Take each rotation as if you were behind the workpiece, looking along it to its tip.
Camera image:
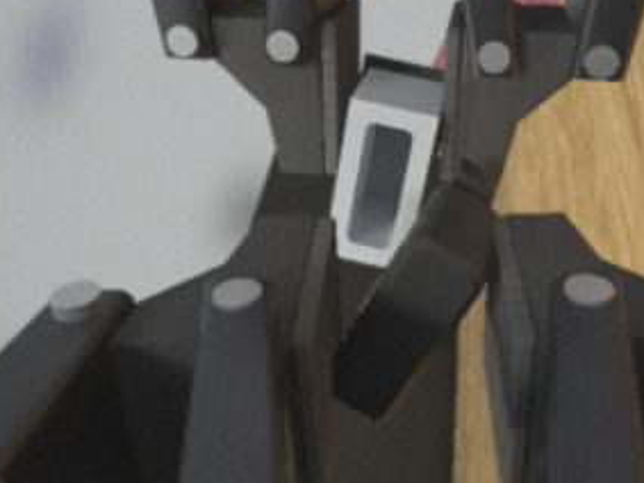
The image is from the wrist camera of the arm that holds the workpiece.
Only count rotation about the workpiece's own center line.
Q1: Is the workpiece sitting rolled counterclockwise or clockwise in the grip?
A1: clockwise
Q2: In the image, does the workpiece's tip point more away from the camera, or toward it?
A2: away
